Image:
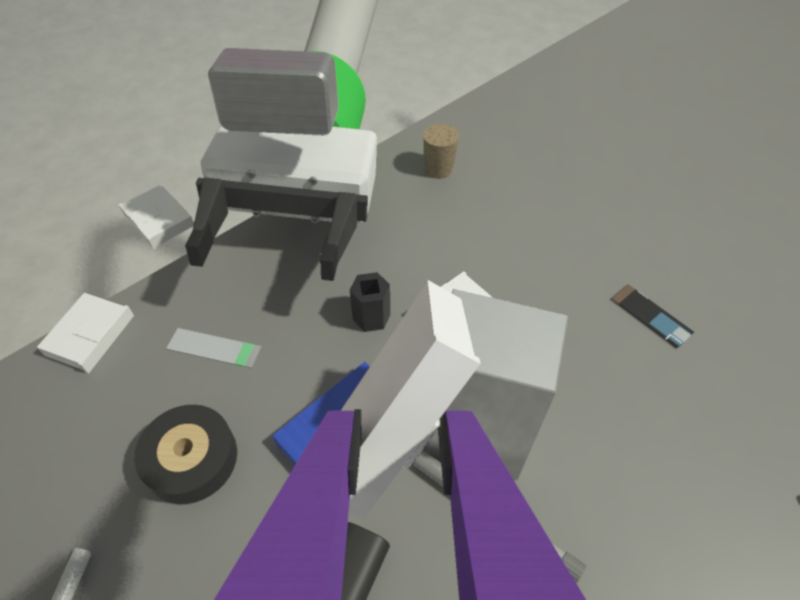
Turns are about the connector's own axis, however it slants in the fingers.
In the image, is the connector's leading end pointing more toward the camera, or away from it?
Away
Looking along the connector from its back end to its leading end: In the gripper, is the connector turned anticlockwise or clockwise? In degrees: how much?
31.1 degrees clockwise
